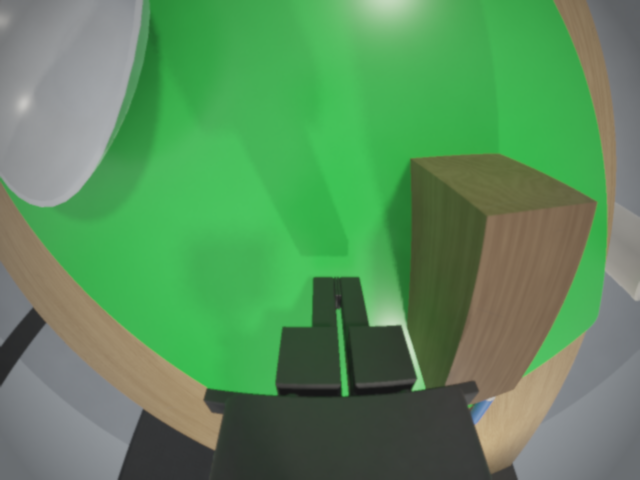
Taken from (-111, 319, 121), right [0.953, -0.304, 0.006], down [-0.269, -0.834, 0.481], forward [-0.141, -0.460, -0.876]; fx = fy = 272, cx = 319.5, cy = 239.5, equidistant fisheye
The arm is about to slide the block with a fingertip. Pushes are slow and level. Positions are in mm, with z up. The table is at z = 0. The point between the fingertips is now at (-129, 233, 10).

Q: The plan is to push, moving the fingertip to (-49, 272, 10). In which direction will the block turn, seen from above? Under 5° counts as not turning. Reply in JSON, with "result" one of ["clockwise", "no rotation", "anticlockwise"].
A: {"result": "clockwise"}

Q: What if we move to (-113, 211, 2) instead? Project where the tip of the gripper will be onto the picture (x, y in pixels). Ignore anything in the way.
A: (372, 297)

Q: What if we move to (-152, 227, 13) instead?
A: (299, 306)

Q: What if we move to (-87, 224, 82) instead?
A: (467, 394)
